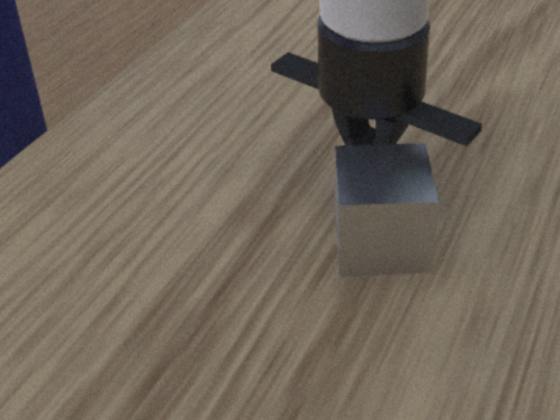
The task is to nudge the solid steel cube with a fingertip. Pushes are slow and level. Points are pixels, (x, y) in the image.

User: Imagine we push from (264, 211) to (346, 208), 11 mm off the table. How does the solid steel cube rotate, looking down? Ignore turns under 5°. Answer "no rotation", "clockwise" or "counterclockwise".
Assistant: clockwise
